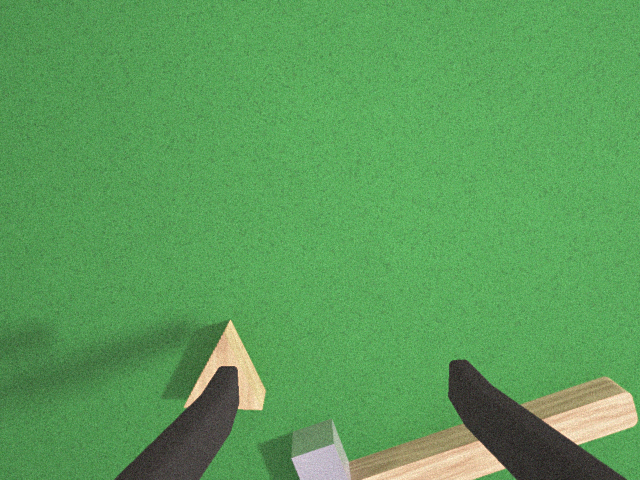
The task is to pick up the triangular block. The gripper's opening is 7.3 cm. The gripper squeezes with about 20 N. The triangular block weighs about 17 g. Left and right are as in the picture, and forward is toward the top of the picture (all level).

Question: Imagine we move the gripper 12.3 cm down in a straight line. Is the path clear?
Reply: Yes
